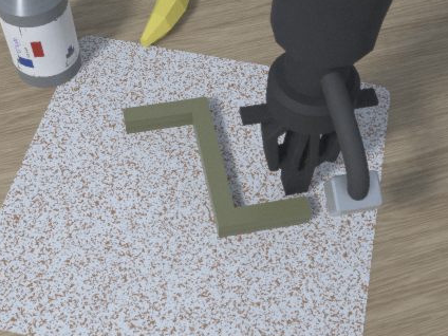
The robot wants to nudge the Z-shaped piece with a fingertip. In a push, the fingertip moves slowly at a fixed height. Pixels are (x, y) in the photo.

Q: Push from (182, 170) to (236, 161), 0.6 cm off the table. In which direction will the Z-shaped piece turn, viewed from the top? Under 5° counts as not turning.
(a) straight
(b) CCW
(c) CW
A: a
